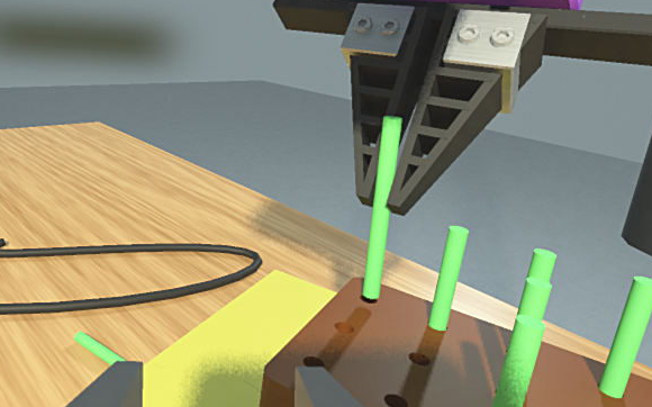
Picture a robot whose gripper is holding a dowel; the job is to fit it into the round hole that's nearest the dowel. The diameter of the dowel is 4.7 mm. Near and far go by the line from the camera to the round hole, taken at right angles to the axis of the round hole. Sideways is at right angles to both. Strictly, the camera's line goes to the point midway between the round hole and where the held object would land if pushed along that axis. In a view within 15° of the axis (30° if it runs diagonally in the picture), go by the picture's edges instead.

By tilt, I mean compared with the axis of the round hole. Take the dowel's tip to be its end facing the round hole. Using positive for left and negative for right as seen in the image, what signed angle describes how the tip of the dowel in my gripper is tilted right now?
-3°

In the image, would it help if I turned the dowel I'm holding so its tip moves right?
No

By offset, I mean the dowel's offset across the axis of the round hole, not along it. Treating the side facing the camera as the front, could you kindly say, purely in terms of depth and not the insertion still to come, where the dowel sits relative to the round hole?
In front of it

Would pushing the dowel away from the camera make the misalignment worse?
No
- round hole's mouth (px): [368, 299]
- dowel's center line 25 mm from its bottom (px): [380, 214]
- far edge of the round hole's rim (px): [369, 295]
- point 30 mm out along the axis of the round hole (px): [385, 205]
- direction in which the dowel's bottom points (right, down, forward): [-0.03, 0.96, 0.26]
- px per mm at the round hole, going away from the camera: 1.6
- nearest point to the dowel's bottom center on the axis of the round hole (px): [370, 290]
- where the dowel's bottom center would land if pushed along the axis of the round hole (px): [369, 303]
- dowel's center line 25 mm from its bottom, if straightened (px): [385, 215]
